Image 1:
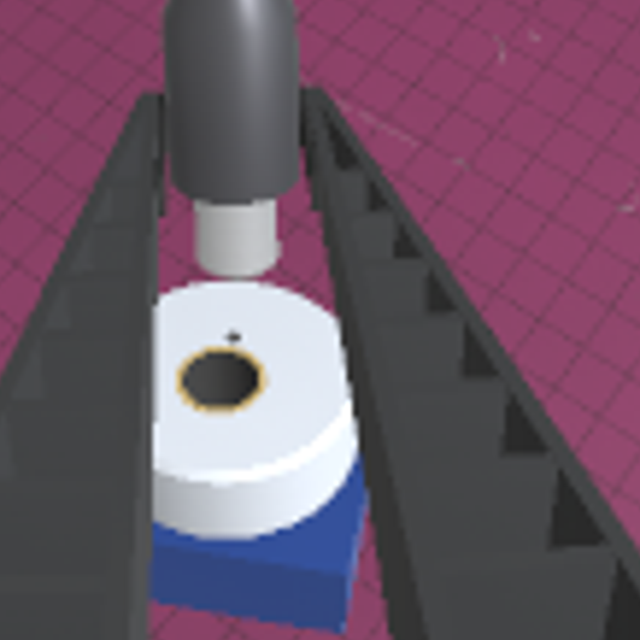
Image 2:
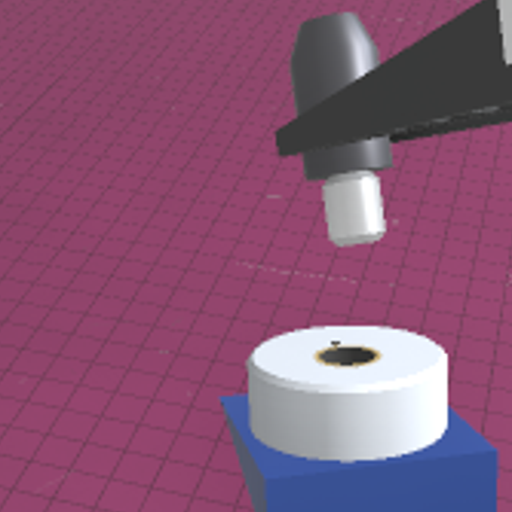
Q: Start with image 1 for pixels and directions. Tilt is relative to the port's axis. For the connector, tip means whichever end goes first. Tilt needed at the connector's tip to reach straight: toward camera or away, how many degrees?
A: Away, 15°

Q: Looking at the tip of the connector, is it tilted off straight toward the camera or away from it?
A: Toward

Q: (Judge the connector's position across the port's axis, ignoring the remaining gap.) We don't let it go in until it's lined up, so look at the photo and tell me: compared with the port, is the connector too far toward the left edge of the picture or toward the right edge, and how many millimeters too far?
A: Toward the right edge, 3 mm

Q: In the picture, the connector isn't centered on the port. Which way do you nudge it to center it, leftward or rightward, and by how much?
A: Leftward, 3 mm
